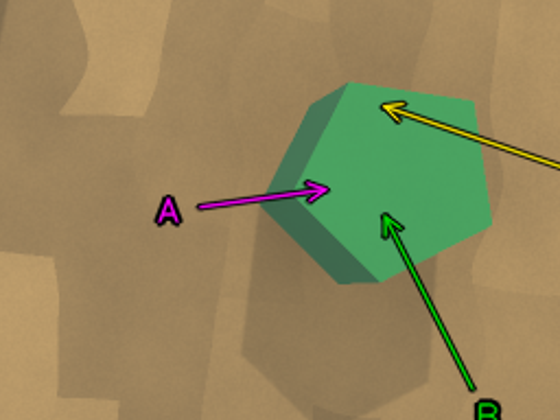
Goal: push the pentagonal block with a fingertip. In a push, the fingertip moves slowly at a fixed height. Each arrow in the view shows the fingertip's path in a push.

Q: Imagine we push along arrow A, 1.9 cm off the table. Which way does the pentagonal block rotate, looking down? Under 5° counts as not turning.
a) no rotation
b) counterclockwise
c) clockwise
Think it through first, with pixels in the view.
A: The push goes from (199, 207) to (325, 189).
In the view, it goes mostly right.
The center of mass is at (374, 183). Projected to the push's height, it's at (386, 180).
The push's line passes through the center of mass.
Pushing right, through the center of mass, slides it with almost no turn.
Answer: a
